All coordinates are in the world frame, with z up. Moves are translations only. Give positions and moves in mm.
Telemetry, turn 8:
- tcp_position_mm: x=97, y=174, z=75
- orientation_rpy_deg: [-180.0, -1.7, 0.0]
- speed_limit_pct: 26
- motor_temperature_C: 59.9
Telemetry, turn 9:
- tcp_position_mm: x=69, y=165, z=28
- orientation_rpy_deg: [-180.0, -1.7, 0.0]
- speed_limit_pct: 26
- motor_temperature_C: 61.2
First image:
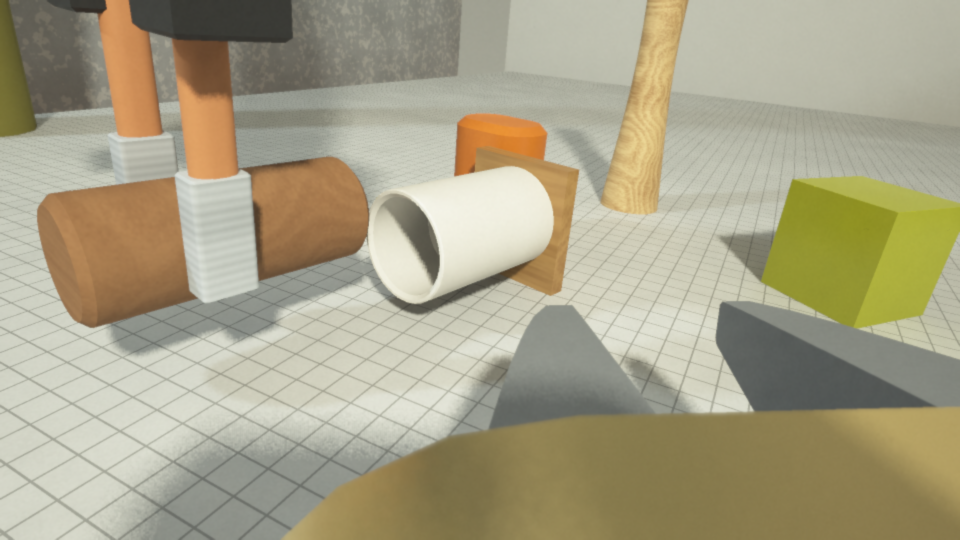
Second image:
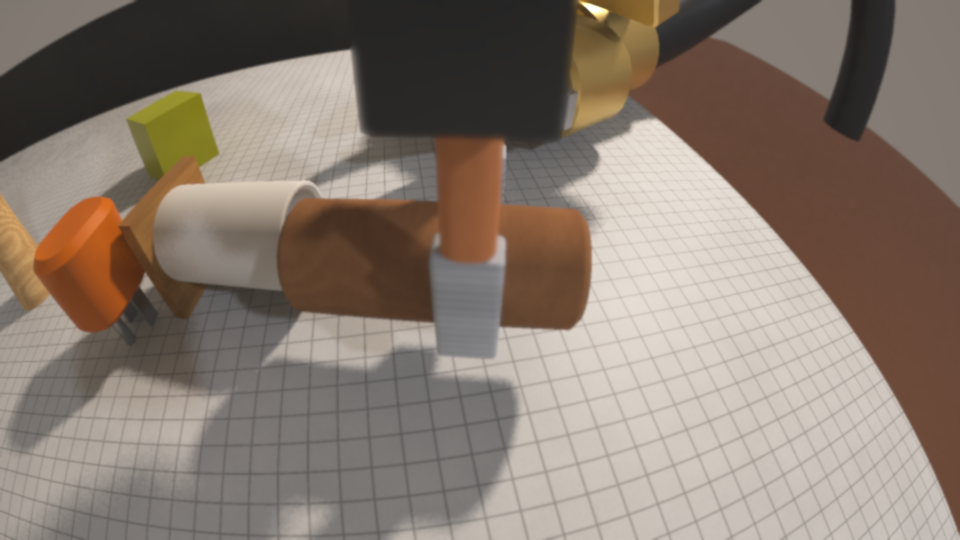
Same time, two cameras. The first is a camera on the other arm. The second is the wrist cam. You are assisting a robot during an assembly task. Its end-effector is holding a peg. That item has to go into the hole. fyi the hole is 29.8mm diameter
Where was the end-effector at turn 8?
x=97, y=174, z=75
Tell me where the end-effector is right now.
x=69, y=165, z=28
